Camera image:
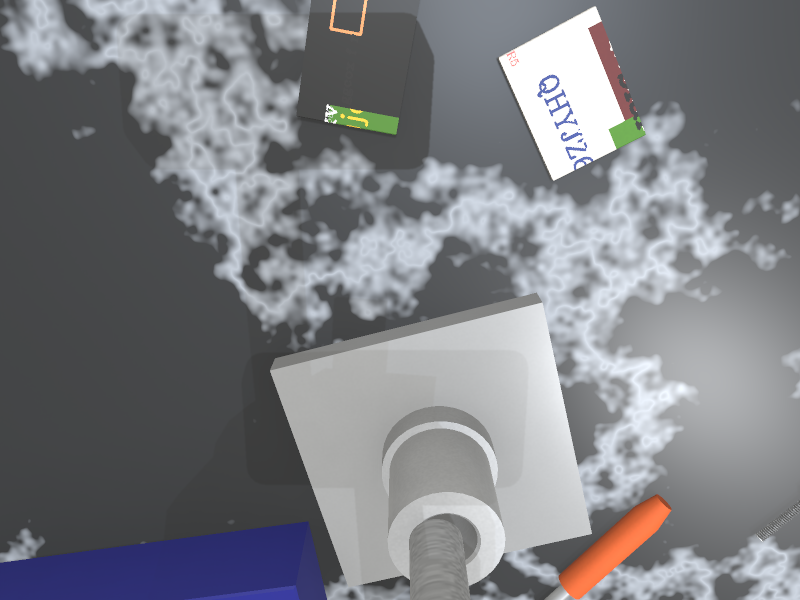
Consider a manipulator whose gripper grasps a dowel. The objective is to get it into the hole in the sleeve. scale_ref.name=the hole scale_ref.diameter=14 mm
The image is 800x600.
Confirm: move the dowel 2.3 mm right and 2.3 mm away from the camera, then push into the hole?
Yes. It's already straight, so go ahead.
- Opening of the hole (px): (446, 542)
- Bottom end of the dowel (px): (435, 541)
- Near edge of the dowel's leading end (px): (433, 519)
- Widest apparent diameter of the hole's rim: 63 px
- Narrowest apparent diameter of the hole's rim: 52 px
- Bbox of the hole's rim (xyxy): [415, 516, 477, 567]
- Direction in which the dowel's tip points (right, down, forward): [0.00, -0.33, 0.95]
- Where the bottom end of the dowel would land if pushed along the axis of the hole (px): (435, 534)
